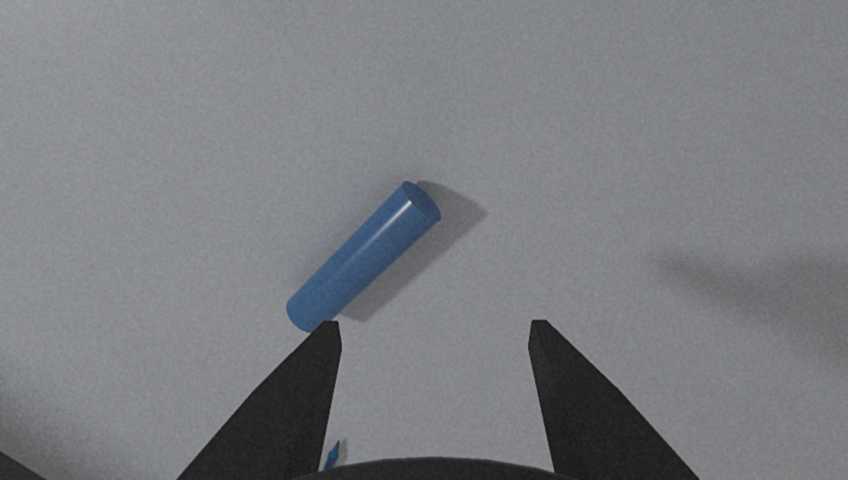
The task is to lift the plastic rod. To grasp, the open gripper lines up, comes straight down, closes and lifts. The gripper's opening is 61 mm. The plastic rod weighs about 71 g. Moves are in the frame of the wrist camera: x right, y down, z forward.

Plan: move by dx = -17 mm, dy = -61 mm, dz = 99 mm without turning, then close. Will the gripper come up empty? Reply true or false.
true
